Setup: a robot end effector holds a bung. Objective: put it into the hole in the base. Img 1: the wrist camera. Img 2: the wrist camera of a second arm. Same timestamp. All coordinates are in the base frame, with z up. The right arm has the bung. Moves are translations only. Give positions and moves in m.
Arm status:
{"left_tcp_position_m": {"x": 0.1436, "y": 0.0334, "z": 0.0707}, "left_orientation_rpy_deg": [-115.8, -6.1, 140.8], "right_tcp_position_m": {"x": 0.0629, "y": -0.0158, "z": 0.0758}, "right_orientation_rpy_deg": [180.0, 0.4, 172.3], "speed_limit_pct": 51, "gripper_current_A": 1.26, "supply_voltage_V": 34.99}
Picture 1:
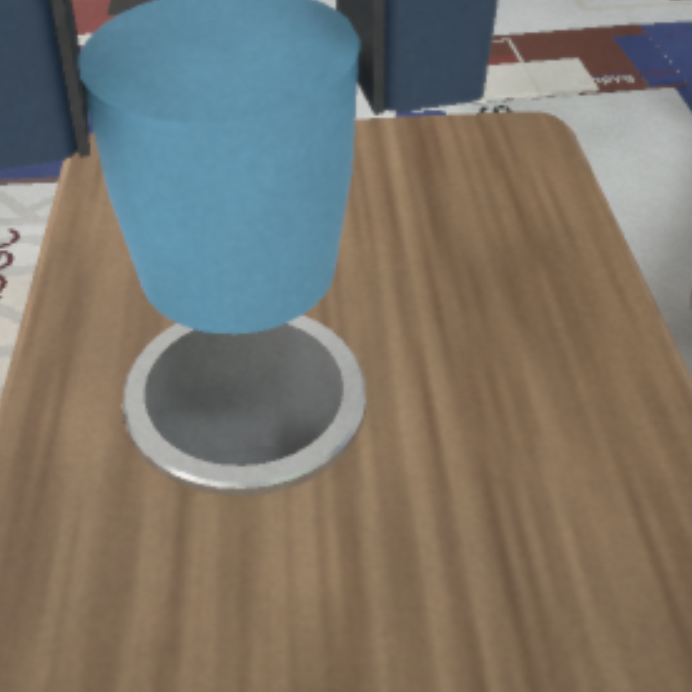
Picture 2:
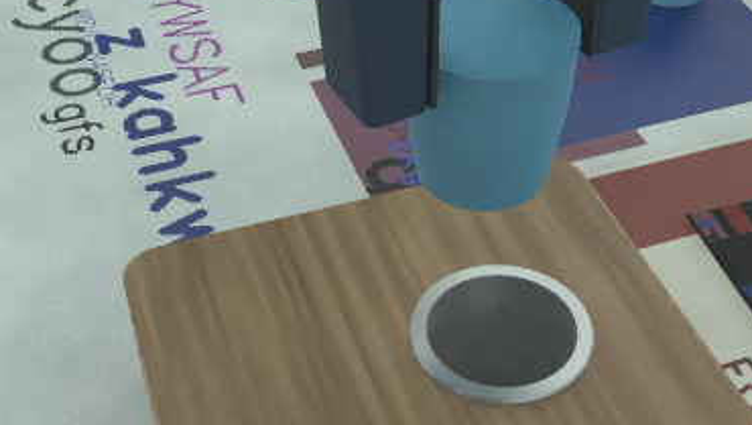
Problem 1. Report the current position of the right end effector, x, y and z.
{"x": 0.0629, "y": -0.0158, "z": 0.0758}
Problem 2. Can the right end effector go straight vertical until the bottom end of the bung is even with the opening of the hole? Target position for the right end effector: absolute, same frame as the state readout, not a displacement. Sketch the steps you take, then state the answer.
Now at {"x": 0.0629, "y": -0.0158, "z": 0.0758}
Move by {"x": 0.0000, "y": 0.0000, "z": -0.0264}
x: 0.0629 + 0.0000 = 0.0629
y: -0.0158 + 0.0000 = -0.0158
z: 0.0758 - 0.0264 = 0.0494
=> {"x": 0.0629, "y": -0.0158, "z": 0.0494}
